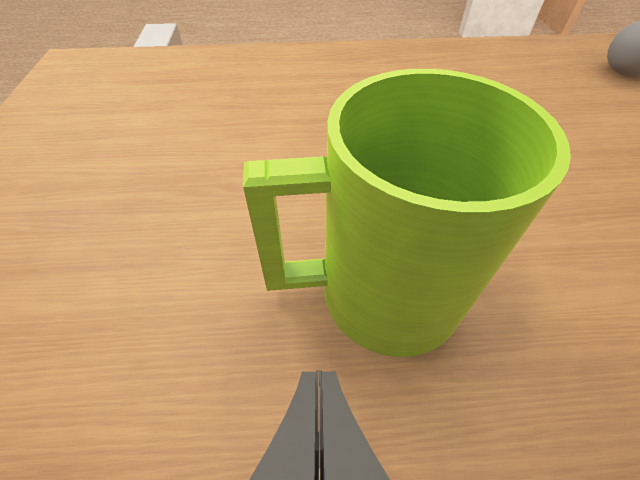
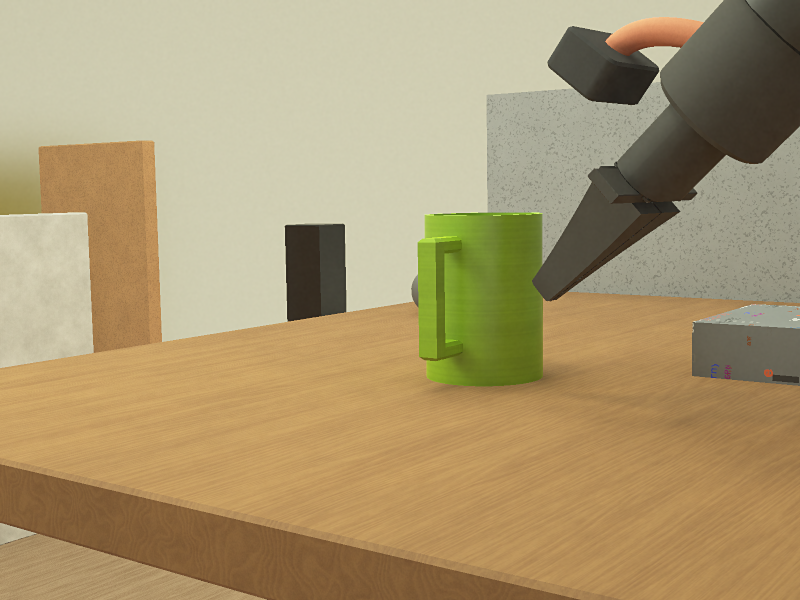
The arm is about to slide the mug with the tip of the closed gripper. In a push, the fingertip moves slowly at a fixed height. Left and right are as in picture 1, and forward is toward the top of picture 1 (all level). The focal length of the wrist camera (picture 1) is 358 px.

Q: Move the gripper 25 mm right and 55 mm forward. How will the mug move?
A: It slides along with almost no turn.

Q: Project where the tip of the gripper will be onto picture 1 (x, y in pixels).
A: (386, 238)

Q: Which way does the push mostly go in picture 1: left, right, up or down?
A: up

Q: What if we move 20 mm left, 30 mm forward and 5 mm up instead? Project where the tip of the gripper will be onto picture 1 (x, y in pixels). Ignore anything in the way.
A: (256, 290)

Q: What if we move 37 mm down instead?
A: (319, 421)

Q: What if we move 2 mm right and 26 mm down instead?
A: (324, 414)

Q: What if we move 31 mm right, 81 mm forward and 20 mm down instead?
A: (385, 222)
